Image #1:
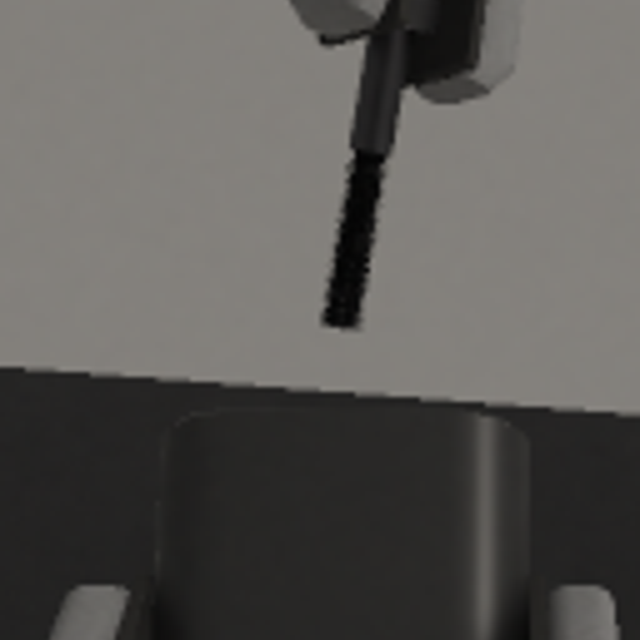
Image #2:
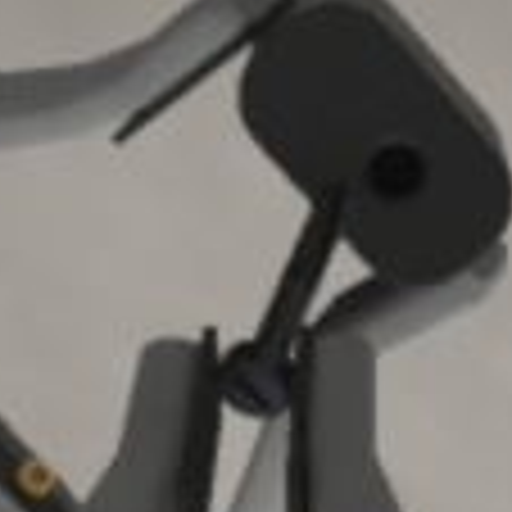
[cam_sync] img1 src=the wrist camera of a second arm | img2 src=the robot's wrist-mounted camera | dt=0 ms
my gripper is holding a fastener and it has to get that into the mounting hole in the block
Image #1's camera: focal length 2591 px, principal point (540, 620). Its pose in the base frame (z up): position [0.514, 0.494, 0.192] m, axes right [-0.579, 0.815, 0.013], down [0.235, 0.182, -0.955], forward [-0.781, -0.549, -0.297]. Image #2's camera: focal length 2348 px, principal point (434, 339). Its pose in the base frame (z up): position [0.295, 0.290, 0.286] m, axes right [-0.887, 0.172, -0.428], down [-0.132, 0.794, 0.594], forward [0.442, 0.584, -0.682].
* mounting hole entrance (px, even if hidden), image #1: (382, 449)
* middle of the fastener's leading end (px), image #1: (340, 326)
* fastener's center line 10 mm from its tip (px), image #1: (365, 178)
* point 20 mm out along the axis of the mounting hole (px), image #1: (387, 186)
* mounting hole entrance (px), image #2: (396, 172)
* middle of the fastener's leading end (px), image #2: (339, 192)
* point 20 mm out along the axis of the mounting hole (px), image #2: (397, 224)
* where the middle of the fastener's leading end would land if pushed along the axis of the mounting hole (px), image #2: (340, 174)
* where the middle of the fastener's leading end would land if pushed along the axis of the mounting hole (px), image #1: (337, 428)

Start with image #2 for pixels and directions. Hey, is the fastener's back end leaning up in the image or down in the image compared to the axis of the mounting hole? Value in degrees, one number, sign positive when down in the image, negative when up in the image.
+28

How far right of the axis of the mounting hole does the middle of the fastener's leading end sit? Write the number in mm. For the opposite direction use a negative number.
-4.4

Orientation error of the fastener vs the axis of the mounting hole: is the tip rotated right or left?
right

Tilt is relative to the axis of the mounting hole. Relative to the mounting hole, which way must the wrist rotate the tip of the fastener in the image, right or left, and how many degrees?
Left, 15 degrees

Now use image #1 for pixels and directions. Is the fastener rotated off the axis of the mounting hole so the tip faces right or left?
left

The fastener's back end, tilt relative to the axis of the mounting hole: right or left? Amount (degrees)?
9° right
